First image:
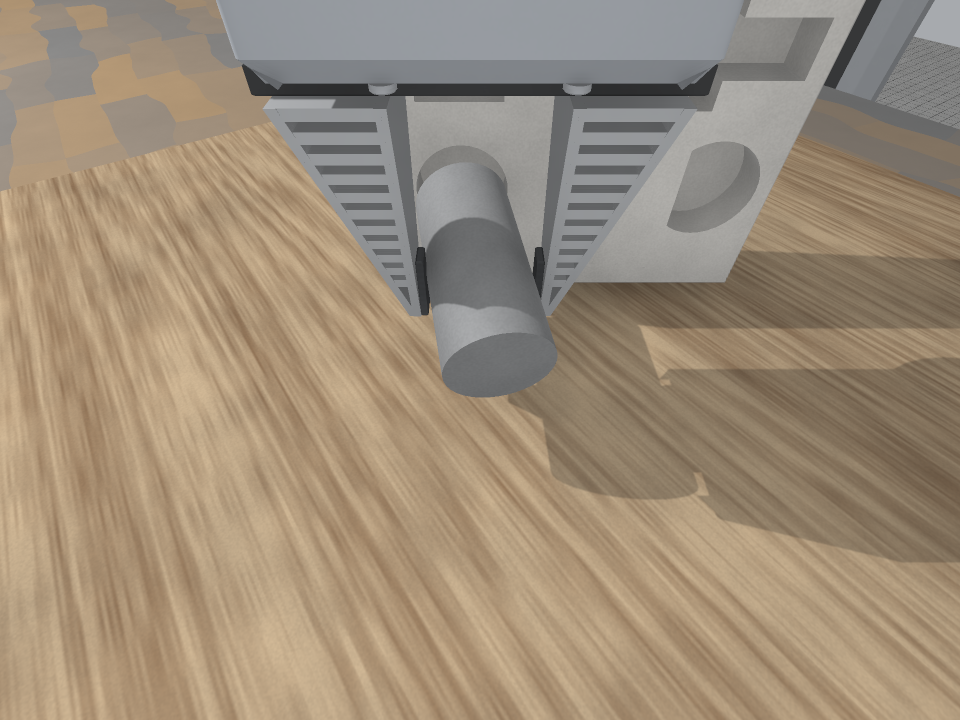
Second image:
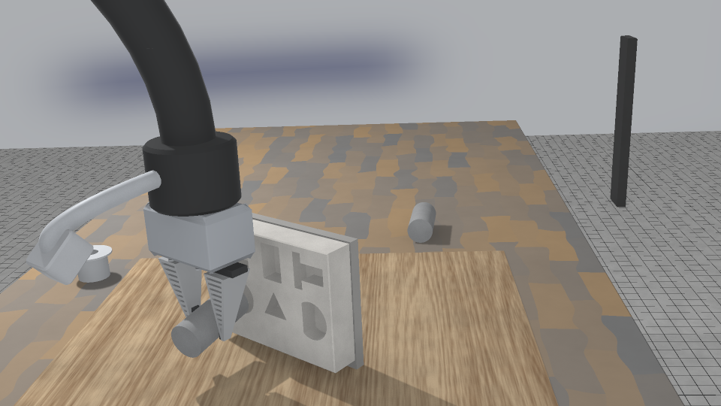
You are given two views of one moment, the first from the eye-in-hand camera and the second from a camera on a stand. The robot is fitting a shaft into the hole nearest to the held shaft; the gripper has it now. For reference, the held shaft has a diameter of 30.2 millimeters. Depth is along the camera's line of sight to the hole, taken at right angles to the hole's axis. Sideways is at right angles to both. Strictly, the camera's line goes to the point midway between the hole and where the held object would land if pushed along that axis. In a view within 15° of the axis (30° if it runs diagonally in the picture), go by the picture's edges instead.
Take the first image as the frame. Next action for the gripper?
Swing the shaft's rear end 10° left and 7° toward the camera, pivoting on its tip. Then guide it straight in.
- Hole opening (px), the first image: (462, 190)
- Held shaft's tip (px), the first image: (461, 203)
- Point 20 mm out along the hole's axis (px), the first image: (460, 223)
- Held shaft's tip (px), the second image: (234, 300)
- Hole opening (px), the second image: (241, 296)
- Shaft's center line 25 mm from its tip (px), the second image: (216, 315)
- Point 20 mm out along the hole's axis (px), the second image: (224, 305)
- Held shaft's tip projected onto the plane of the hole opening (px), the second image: (241, 296)
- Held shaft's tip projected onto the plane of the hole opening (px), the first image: (462, 190)
